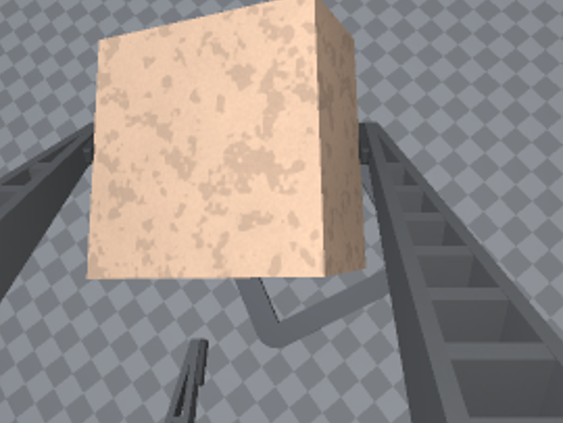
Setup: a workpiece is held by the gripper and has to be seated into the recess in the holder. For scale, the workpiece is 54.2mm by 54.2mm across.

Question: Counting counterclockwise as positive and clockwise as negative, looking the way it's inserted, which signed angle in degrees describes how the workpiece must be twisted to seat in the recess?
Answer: 25°

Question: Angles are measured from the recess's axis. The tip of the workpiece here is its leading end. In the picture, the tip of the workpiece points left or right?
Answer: right

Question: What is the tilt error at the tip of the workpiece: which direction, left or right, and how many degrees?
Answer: Right, 16°

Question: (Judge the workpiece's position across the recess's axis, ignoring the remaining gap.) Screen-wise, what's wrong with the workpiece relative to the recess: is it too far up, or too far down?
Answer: It's too far up on the screen.

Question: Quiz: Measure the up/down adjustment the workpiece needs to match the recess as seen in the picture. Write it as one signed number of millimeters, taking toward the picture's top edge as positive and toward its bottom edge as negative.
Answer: -4 mm

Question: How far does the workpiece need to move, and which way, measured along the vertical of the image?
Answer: 4 mm toward the bottom

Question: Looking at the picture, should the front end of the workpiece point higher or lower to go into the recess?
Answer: lower

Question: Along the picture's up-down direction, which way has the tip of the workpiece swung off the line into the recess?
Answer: Upward

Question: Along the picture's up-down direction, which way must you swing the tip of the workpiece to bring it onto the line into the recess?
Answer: Downward

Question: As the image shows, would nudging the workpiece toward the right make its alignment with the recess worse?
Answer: No
